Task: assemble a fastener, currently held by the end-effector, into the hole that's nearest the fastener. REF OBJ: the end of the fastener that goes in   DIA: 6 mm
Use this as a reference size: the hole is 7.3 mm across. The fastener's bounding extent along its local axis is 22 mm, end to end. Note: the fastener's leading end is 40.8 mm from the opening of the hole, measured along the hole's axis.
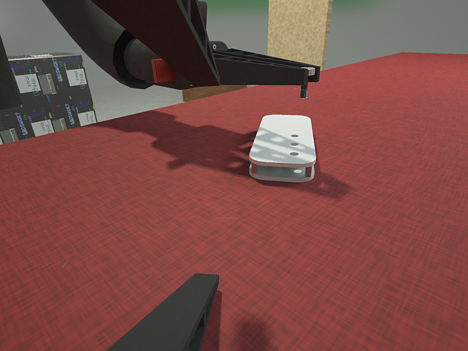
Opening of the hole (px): (294, 144)
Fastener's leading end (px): (303, 97)
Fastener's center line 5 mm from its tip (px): (303, 91)
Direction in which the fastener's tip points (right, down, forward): [0.04, 0.89, 0.46]
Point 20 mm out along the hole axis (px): (296, 121)
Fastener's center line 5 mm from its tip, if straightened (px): (303, 91)
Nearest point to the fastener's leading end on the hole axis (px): (297, 96)
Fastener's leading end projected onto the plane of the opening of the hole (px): (299, 145)
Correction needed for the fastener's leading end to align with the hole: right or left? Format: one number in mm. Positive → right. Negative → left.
-4.3
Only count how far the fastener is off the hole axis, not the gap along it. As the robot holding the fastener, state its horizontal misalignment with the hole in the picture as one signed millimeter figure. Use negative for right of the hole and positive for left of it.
-4.3 mm
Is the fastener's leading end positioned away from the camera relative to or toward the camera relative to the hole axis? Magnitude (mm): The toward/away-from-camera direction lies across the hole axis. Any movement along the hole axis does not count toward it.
Hard to tell from this view: somewhere between 11.0 mm toward and 0.0 mm. A closer look or another angle would help.
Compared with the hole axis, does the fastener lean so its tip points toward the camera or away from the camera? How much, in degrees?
Hard to tell from this view: probably between 29.0° toward and 7.0° away. A closer look or another angle would help.
